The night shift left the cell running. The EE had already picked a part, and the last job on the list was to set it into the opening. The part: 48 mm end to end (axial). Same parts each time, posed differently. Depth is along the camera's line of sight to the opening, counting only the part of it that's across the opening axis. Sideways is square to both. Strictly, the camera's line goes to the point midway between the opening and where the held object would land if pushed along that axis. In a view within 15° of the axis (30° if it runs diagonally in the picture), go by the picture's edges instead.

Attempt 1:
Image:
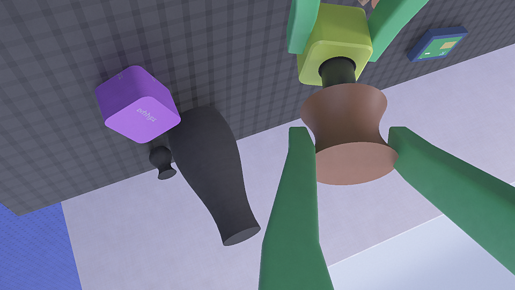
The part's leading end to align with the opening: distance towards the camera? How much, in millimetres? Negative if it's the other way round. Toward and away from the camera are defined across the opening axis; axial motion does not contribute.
0

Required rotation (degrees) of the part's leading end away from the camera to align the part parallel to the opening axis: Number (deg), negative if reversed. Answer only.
0
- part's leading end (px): [337, 69]
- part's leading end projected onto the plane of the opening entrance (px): [337, 69]
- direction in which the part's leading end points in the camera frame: [-0.02, -0.86, 0.50]
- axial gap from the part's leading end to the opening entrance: 0 mm

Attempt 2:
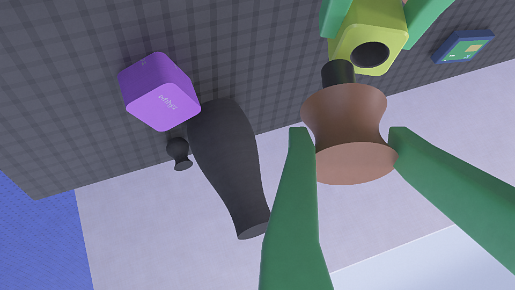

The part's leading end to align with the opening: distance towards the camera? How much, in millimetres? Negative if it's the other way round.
3

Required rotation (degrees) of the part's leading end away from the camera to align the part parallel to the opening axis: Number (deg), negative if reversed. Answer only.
1
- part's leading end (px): [337, 69]
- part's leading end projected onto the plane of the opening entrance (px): [336, 65]
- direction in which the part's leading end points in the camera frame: [-0.02, -0.86, 0.50]
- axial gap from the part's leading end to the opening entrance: 2 mm

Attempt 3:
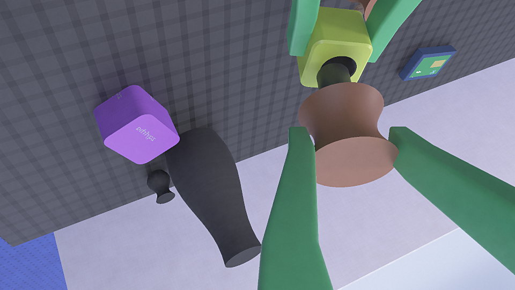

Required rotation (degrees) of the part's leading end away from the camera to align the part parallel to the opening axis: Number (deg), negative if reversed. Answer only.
0
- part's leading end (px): [332, 74]
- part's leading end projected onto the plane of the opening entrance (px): [331, 71]
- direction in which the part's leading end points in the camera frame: [-0.05, -0.82, 0.57]
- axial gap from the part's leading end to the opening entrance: 2 mm

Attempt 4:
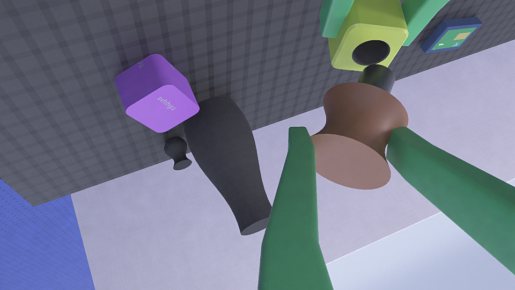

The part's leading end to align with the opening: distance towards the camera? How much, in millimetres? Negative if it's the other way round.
5

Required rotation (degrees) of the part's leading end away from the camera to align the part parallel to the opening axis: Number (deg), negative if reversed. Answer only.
-10
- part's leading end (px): [378, 75]
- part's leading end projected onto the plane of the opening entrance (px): [375, 59]
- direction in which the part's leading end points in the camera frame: [0.41, -0.78, 0.47]
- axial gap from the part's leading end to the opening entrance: 10 mm

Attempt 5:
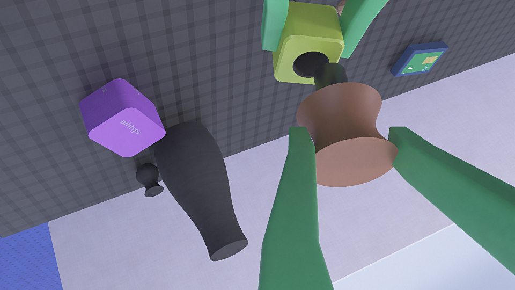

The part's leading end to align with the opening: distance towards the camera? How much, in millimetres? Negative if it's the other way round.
3

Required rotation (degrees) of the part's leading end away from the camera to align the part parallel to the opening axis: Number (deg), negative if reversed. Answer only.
1
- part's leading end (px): [329, 73]
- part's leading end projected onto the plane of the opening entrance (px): [327, 66]
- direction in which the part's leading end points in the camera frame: [-0.08, -0.82, 0.56]
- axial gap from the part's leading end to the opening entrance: 5 mm

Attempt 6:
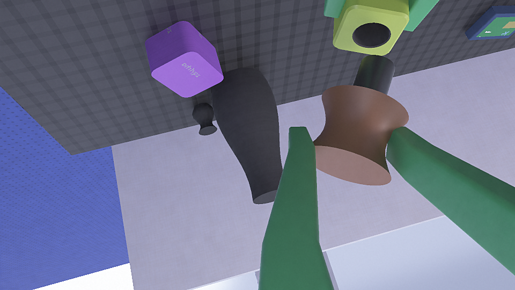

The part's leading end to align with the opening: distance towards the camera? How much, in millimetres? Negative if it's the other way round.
-1

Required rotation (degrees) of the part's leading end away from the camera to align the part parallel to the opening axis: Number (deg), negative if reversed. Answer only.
4
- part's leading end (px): [378, 64]
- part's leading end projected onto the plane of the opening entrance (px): [378, 34]
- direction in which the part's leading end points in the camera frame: [0.36, -0.89, 0.29]
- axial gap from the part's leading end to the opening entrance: 17 mm

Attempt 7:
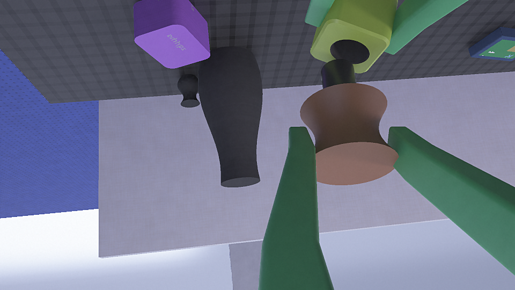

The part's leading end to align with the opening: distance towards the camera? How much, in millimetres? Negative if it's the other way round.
10

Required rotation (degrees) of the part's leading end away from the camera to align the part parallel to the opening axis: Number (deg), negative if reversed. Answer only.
-7
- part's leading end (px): [337, 69]
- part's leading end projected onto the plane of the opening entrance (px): [338, 64]
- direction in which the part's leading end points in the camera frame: [-0.02, -0.86, 0.50]
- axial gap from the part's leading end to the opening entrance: 3 mm

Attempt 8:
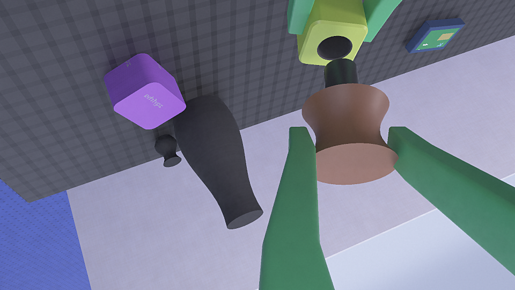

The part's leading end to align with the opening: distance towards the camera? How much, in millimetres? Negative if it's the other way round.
-5

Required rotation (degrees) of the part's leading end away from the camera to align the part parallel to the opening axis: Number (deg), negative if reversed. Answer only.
1
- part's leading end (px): [340, 68]
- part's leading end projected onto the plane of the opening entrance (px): [336, 40]
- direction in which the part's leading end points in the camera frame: [0.01, -0.87, 0.49]
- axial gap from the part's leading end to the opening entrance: 17 mm
